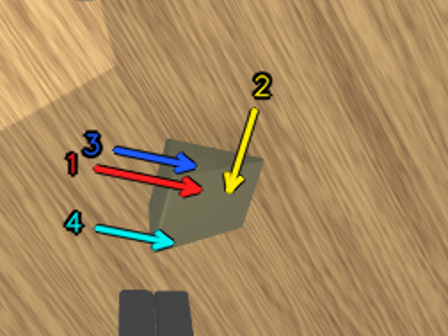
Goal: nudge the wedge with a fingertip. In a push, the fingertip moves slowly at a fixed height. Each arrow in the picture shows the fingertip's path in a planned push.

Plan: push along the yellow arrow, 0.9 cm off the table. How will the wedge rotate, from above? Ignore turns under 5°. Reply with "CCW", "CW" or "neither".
CW
